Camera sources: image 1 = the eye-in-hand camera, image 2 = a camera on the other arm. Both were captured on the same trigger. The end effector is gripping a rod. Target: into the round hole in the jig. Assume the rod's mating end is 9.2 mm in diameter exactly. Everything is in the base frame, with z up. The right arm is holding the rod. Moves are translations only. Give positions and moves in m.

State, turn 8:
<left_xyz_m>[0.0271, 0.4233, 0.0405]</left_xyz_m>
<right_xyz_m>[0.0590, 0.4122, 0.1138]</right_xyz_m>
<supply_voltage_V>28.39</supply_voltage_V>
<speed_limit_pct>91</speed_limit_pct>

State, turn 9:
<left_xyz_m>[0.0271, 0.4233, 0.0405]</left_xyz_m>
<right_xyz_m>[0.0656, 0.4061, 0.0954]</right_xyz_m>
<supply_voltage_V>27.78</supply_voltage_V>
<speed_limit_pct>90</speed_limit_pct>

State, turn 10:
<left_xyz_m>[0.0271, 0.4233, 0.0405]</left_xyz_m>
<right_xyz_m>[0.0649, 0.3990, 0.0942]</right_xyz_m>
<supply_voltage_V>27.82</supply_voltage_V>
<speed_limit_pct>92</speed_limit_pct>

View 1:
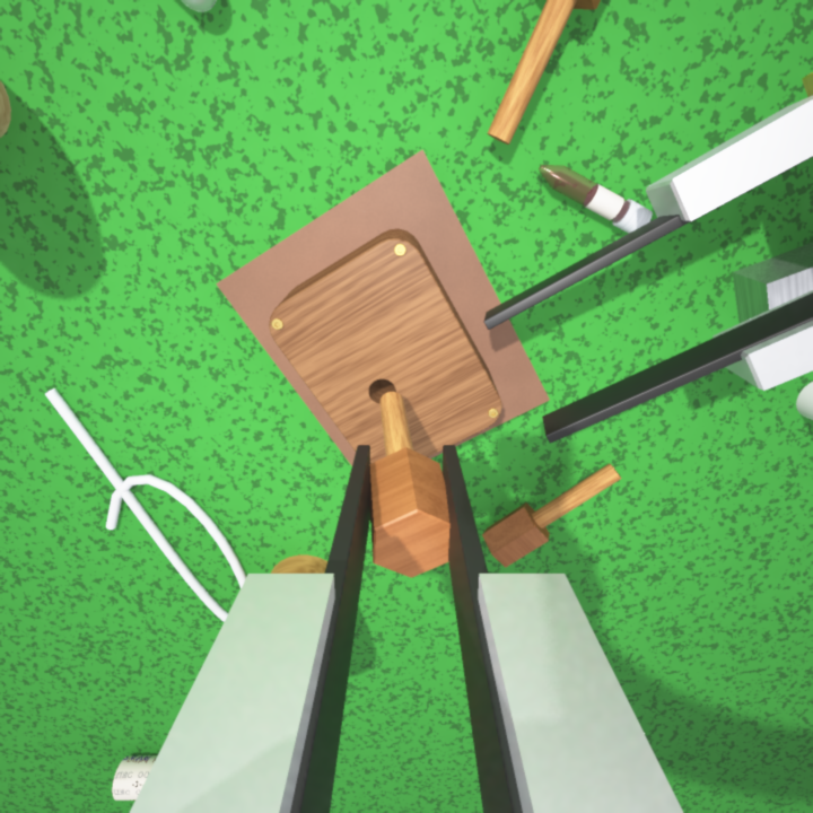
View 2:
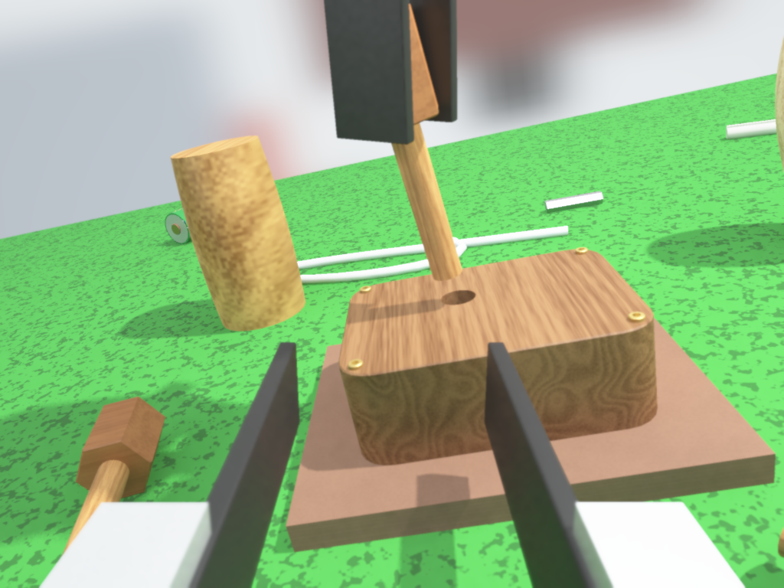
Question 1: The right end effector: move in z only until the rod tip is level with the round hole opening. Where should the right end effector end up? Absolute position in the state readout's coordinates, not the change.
[0.0649, 0.3990, 0.0842]
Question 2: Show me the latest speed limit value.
92%
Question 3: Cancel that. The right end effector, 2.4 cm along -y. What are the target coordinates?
[0.0649, 0.3750, 0.0942]
